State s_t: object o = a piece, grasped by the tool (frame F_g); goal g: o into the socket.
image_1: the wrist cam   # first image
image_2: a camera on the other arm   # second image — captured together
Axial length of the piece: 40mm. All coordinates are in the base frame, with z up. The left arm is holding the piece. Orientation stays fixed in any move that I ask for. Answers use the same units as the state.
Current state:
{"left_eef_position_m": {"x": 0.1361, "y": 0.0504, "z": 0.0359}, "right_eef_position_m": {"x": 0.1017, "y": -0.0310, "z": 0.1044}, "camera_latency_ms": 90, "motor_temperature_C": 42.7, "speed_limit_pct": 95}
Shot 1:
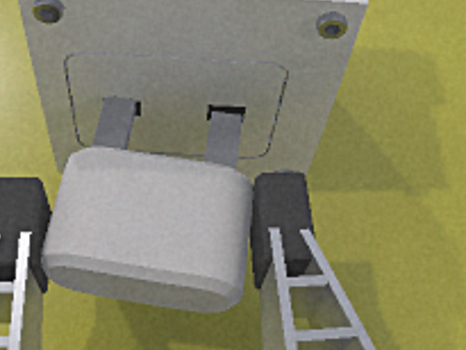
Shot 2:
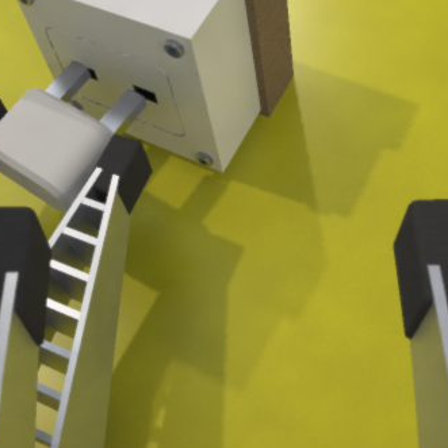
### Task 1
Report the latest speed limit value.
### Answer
95%
